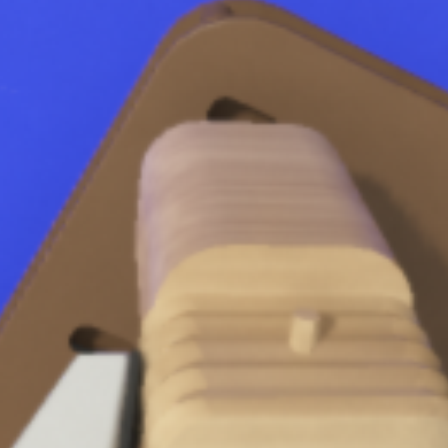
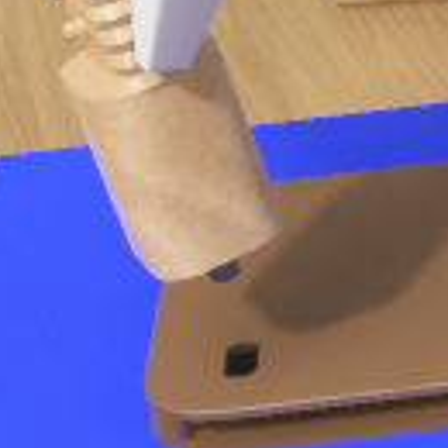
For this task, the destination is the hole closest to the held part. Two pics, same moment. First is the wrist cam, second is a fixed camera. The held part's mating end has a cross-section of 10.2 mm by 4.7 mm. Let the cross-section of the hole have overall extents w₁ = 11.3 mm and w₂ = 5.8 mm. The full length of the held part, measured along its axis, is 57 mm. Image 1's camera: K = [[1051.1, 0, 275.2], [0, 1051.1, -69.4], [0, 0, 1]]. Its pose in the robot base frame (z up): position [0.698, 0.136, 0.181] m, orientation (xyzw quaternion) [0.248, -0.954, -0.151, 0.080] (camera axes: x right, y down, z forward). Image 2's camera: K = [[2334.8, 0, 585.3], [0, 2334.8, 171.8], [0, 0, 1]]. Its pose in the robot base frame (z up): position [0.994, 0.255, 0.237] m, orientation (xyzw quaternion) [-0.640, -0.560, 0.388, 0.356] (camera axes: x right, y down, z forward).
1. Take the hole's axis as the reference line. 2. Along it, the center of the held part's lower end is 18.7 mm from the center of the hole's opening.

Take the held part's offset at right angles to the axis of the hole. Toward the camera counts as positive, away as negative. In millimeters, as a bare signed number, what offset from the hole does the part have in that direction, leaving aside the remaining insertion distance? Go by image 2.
2.5
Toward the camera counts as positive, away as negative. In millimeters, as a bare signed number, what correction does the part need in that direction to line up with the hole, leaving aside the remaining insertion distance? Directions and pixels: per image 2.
-2.5
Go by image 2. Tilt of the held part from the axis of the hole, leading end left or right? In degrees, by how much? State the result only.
9.3 degrees right
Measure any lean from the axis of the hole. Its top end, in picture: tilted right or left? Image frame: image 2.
left
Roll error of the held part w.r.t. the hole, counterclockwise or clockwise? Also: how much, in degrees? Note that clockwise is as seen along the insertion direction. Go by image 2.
23.0 degrees counterclockwise
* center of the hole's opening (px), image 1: (242, 122)
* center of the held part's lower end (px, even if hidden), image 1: (232, 183)
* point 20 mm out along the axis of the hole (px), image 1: (249, 197)
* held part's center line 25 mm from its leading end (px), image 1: (259, 278)
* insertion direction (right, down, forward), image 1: [-0.08, -0.33, 0.94]
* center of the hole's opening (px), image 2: (241, 359)
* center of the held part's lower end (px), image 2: (221, 269)
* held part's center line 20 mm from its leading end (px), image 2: (180, 164)
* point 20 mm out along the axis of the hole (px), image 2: (221, 255)
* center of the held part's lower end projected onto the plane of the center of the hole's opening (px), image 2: (240, 367)
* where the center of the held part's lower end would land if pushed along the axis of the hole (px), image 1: (228, 115)
